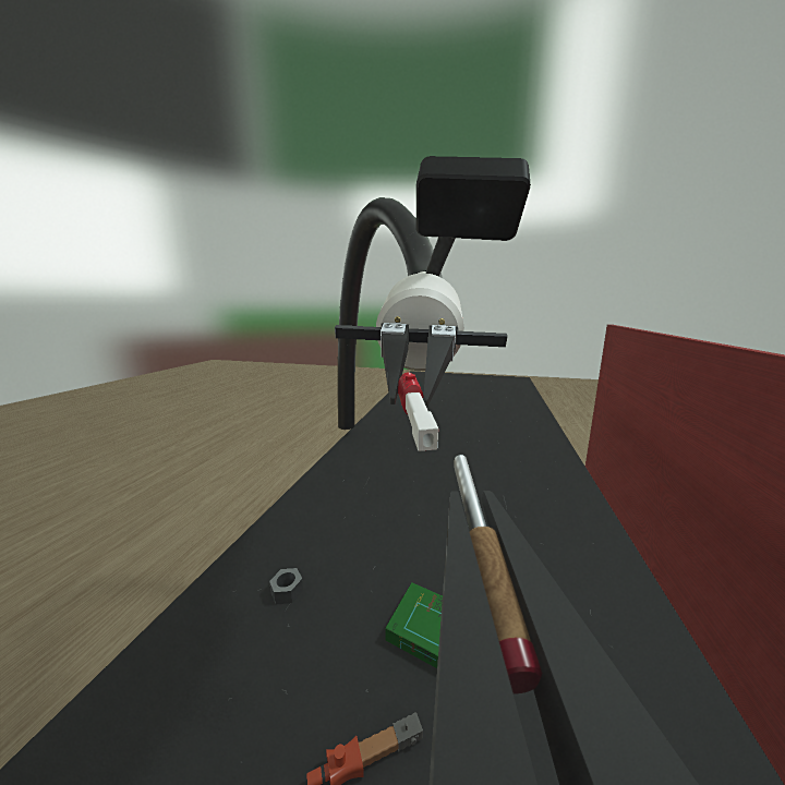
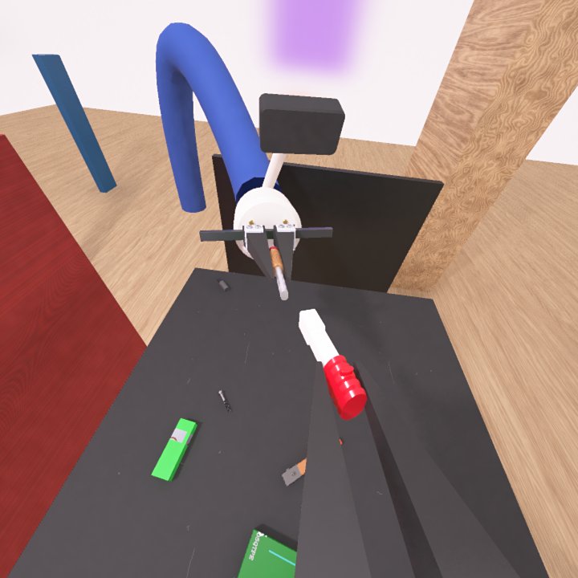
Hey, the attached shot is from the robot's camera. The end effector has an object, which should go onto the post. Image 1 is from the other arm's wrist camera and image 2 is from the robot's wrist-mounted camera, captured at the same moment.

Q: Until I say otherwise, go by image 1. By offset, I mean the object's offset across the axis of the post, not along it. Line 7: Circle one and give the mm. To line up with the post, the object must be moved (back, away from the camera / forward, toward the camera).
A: Forward, toward the camera, 1.2 mm
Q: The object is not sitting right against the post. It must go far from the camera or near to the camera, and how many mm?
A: Near to the camera, by 1.2 mm.
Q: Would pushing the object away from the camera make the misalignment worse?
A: Yes
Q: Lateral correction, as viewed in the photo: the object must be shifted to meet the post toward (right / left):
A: Right
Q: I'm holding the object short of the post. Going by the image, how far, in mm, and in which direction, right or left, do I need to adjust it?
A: 10.9 mm, right
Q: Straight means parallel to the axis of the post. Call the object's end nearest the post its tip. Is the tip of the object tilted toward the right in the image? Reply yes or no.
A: yes
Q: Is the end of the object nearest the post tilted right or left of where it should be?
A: right
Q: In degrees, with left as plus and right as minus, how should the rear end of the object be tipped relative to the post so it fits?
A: -7.8°
